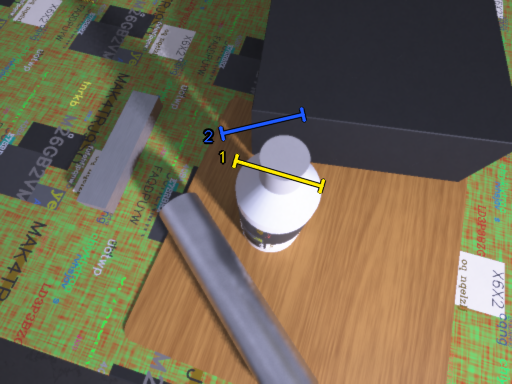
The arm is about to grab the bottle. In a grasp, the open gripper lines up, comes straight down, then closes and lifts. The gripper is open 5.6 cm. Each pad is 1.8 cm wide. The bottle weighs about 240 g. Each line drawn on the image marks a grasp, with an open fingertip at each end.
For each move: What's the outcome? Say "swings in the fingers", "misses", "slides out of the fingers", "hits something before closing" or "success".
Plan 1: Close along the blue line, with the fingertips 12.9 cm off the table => misses
